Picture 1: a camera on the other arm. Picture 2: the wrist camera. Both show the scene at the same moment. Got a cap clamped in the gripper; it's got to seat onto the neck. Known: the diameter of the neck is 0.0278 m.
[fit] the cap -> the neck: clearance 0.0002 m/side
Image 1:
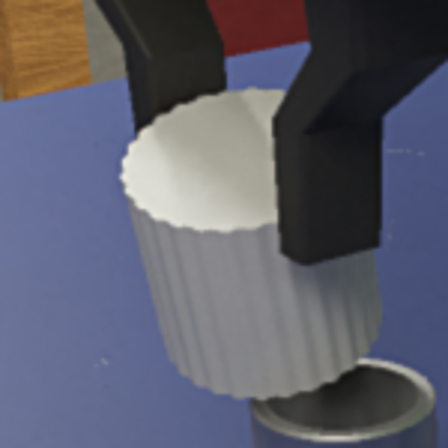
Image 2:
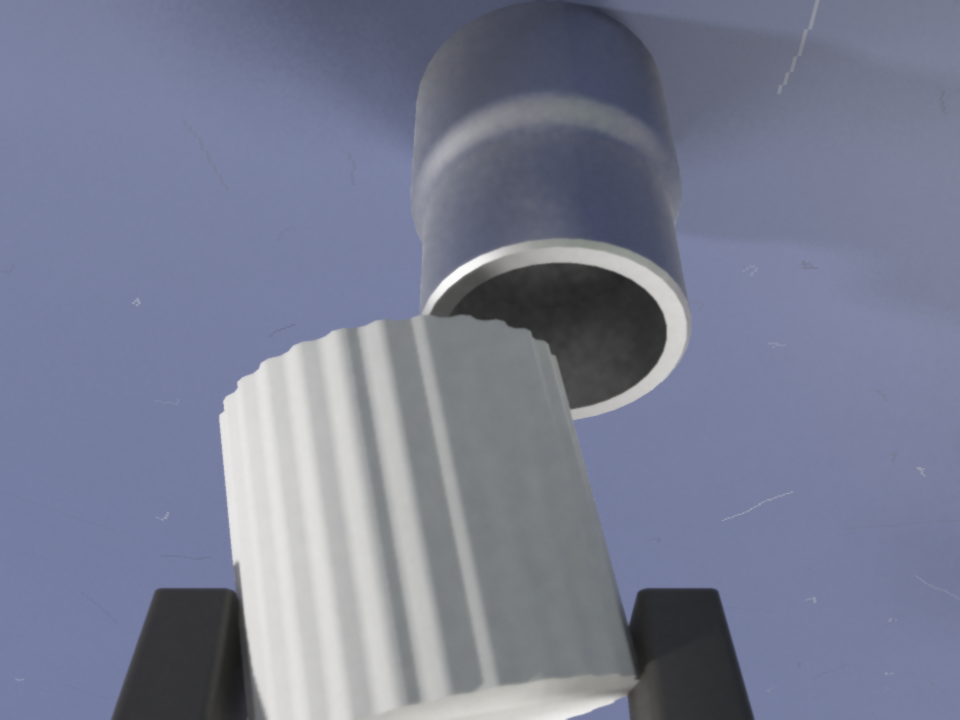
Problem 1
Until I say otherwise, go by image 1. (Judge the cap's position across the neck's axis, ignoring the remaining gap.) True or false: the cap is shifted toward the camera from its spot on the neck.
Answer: False
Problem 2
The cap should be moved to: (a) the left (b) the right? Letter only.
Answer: b
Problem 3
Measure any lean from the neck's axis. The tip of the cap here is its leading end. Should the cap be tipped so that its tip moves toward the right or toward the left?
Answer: Its tip should move toward the left.
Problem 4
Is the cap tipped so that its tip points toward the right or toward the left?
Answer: Its tip points toward the right.
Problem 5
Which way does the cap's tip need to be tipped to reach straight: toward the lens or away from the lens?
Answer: Toward the lens, by 17°.
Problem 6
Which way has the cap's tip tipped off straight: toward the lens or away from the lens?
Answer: Away from the lens, by 17°.
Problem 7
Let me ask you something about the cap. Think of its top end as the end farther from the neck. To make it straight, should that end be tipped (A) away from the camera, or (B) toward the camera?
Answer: A
